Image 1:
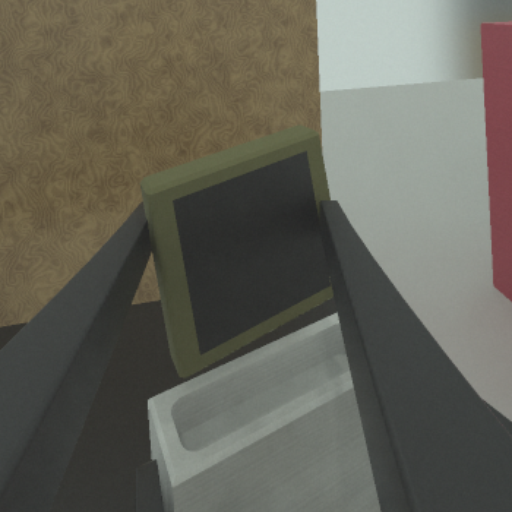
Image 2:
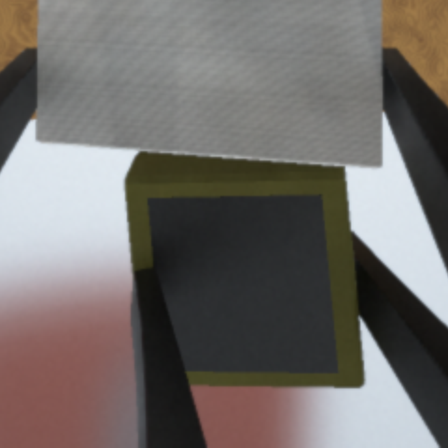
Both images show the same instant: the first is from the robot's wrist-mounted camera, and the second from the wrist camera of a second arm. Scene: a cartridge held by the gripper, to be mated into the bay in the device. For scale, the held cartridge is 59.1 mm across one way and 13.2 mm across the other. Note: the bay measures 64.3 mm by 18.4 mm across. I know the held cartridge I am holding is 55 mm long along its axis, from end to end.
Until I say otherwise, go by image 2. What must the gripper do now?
Tilt the cartridge's back end 6 degrees left, pivoting on its leading end. Move the cartridge 0.008 m to the near side. Then push it straight in.
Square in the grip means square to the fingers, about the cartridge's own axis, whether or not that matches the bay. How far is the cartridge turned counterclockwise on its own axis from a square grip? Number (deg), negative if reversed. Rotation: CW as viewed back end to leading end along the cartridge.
26
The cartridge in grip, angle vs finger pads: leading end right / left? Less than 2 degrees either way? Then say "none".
Left
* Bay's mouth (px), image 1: [278, 377]
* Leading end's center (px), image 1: [263, 321]
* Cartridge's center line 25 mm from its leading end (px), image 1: [250, 245]
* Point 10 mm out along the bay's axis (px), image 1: [275, 345]
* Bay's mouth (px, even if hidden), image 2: [230, 129]
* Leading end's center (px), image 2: [234, 160]
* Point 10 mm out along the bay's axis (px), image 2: [230, 169]
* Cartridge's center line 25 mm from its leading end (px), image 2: [243, 253]
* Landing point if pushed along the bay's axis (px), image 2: [234, 113]
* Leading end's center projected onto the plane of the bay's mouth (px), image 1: [266, 360]
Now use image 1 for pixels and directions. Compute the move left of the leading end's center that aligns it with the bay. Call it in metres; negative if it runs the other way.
-0.003
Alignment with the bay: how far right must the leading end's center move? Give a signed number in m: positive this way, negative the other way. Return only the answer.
0.003
